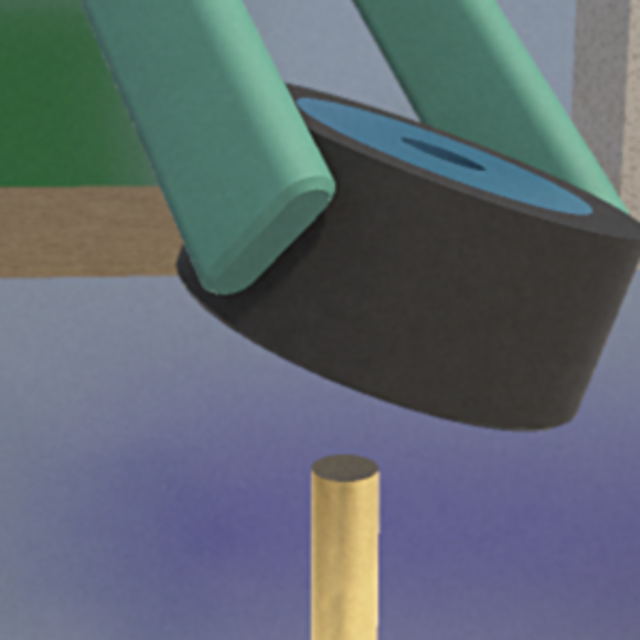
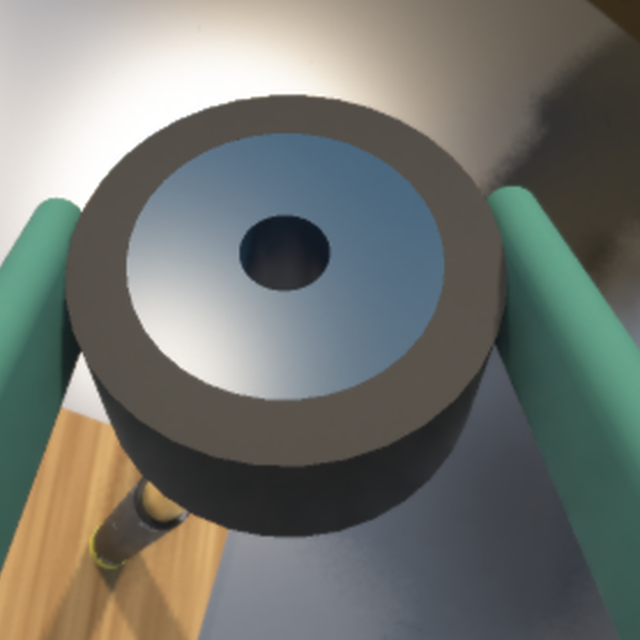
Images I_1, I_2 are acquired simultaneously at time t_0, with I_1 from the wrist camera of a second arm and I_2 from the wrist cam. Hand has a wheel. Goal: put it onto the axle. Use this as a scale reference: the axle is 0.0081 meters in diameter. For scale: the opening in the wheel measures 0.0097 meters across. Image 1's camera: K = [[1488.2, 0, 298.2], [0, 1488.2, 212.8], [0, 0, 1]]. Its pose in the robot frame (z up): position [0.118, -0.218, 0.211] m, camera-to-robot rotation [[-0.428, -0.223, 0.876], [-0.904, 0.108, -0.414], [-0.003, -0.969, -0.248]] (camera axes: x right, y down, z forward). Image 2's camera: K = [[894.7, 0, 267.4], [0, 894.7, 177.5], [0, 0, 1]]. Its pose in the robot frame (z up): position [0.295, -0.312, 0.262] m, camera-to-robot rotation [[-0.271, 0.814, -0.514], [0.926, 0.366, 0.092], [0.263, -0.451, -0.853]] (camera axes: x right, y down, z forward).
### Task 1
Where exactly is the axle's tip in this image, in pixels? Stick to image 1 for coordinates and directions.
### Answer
(344, 467)
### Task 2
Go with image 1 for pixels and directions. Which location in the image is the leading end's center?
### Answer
(374, 336)
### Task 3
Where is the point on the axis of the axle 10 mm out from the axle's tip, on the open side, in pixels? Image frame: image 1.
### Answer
(345, 389)
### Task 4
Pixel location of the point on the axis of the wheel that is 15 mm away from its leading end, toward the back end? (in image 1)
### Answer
(422, 210)
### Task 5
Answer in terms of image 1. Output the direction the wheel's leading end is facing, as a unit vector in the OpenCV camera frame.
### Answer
[-0.34, 0.92, 0.19]
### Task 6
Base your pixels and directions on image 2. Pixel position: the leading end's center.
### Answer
(287, 348)
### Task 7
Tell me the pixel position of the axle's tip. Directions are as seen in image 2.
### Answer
(218, 449)
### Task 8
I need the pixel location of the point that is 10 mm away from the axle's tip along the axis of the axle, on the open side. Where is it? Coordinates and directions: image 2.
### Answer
(235, 434)
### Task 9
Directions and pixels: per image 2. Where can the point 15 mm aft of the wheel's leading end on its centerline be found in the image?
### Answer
(285, 284)
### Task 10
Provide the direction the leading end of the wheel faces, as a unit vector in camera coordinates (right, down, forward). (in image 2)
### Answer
[0.03, 0.62, 0.78]
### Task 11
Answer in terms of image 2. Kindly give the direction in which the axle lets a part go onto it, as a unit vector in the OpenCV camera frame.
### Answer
[-0.26, 0.45, 0.85]
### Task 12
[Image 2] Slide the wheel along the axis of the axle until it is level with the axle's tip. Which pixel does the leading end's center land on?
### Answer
(248, 387)
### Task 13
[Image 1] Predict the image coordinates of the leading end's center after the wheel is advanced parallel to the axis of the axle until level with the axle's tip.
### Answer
(372, 502)
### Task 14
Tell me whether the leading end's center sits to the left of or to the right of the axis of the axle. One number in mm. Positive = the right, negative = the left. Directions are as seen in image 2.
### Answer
4
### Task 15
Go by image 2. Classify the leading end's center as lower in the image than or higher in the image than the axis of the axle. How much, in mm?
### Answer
9 mm higher
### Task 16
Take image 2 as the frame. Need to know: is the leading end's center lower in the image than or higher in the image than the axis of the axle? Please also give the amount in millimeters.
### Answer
9 mm higher
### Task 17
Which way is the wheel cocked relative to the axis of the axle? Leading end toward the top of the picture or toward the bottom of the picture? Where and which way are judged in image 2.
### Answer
Down
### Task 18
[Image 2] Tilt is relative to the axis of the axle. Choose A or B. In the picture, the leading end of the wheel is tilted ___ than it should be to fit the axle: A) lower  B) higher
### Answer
A
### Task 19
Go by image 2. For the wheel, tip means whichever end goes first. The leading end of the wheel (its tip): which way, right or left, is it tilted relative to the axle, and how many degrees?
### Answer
Right, 17°
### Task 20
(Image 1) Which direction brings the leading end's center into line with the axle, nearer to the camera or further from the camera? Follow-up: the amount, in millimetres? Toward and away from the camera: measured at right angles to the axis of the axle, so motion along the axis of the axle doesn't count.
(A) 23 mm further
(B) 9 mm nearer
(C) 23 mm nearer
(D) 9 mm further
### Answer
D
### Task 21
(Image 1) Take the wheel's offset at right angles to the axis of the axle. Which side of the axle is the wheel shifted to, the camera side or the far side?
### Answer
The camera side, 9 mm.
